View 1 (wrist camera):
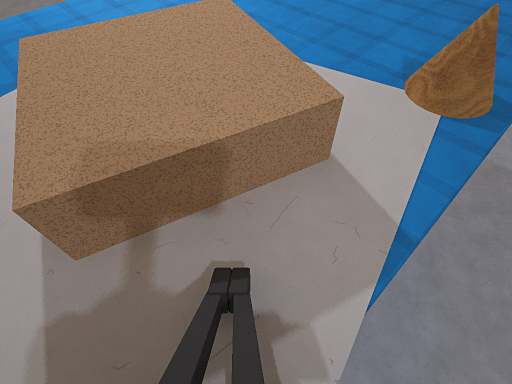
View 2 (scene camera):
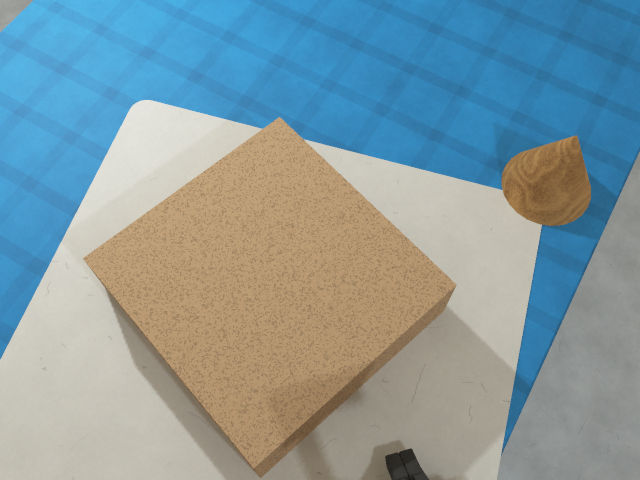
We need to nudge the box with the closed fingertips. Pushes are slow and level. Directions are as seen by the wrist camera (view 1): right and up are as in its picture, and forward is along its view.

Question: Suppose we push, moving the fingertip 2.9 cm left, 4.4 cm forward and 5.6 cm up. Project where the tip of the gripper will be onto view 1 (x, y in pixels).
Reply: [194, 174]

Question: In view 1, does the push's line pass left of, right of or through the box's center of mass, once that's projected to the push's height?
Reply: Through it

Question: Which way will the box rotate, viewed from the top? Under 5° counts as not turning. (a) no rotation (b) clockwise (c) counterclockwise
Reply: a

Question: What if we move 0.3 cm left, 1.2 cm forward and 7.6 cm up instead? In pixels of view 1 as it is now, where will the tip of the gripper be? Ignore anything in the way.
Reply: [228, 136]

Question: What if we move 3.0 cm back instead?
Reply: [226, 299]

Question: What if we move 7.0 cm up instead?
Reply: [232, 143]
